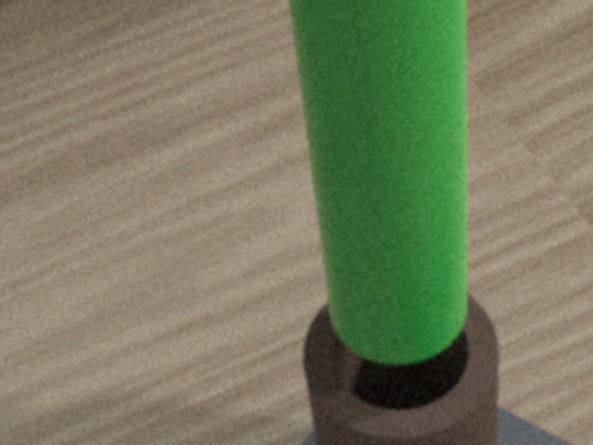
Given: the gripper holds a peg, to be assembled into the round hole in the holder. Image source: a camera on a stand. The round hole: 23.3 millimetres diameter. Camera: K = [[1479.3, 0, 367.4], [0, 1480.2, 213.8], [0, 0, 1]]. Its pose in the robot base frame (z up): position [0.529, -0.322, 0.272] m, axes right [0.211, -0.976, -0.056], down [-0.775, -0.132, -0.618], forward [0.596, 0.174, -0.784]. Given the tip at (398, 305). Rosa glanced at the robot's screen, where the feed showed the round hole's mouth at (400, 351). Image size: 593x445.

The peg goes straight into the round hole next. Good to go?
Yes. It's lined up and straight, so slide it straight in.
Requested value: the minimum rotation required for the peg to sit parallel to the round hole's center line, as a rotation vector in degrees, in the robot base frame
[0, 0, 0]
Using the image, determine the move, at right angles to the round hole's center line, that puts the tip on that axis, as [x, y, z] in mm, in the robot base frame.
[-0.2, 0.1, 0.0]
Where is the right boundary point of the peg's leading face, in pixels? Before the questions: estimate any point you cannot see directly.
(466, 301)
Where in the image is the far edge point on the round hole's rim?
(396, 295)
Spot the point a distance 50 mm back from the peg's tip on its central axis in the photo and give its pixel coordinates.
(383, 97)
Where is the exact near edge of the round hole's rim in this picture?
(404, 410)
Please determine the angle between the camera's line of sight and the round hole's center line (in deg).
33°
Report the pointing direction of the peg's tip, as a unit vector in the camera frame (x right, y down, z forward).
[0.06, 0.62, 0.78]
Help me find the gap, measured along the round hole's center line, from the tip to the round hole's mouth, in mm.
13.4 mm
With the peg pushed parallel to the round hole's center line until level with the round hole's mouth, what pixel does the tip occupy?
(401, 350)
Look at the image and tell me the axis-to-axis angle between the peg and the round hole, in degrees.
0°
